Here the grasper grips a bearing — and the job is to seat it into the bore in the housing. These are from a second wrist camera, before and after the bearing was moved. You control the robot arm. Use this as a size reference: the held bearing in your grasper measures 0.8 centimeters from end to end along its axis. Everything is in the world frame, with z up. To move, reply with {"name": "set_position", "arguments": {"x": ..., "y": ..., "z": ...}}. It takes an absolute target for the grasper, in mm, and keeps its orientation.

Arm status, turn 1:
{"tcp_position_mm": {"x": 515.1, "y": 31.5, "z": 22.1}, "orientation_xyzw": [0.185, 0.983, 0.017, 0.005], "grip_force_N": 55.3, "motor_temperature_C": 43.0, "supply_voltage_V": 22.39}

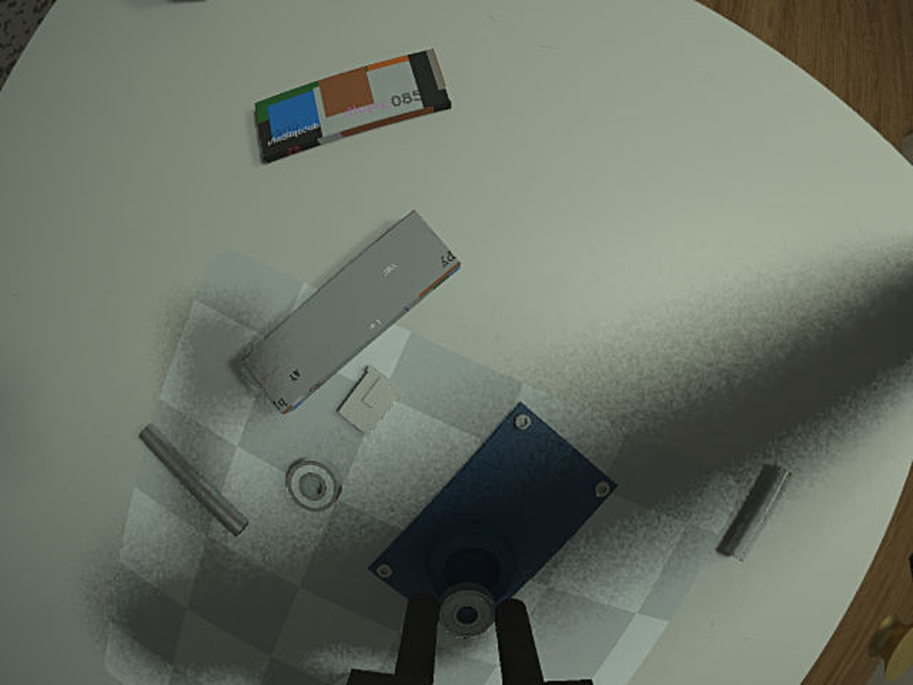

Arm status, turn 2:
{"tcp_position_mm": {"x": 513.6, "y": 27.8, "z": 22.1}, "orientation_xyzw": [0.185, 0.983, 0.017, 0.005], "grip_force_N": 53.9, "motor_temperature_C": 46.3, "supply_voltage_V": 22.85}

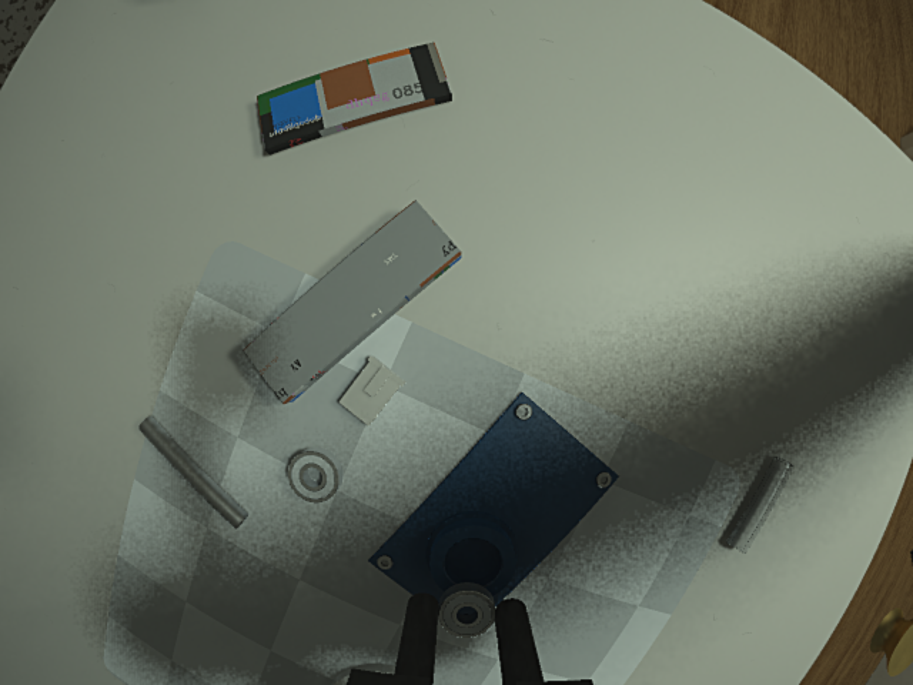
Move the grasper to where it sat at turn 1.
{"name": "set_position", "arguments": {"x": 515.1, "y": 31.5, "z": 22.1}}

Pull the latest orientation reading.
[0.185, 0.983, 0.017, 0.005]
